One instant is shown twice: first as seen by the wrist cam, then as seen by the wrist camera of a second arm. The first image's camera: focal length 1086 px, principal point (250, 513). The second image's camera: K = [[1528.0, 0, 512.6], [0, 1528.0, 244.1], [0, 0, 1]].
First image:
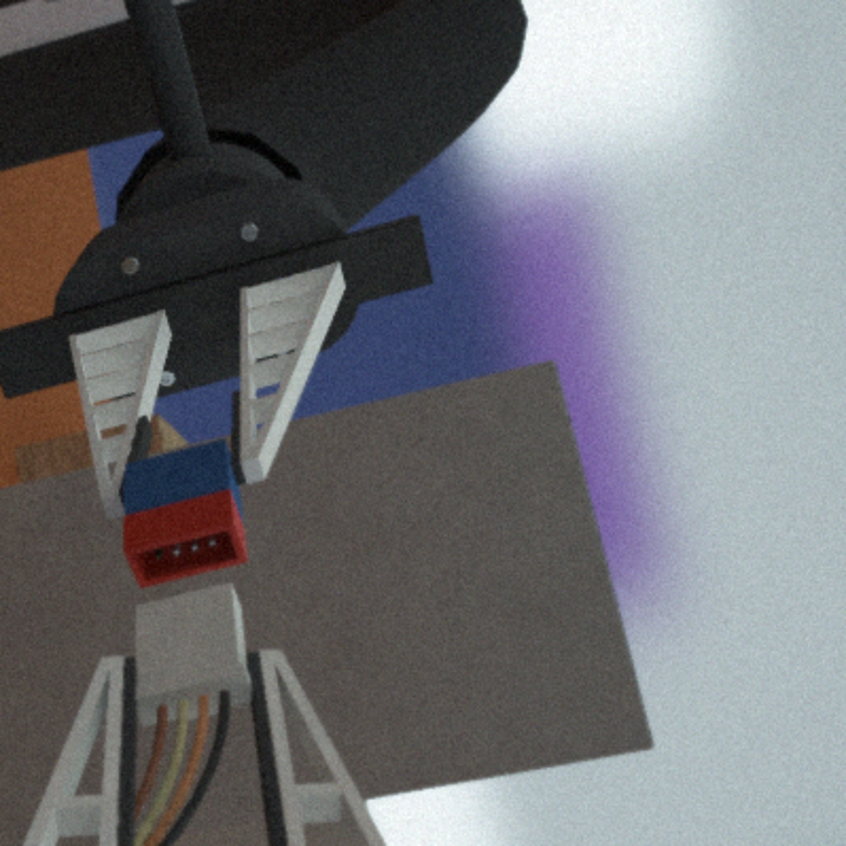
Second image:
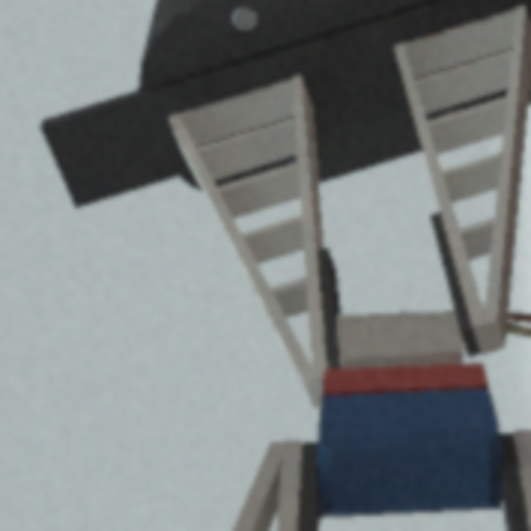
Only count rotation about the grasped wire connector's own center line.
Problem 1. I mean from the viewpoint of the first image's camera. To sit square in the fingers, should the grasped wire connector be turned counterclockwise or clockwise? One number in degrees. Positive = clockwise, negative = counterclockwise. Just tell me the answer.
+16

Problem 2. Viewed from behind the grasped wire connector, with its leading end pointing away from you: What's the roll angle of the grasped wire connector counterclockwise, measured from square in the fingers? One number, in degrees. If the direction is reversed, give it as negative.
+16

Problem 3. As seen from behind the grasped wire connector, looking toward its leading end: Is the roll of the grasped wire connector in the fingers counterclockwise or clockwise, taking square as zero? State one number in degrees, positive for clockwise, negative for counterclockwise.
-16

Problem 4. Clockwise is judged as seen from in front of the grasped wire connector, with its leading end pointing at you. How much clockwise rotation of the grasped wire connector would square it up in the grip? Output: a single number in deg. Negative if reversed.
-16

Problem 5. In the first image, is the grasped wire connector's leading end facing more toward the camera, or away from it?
Away
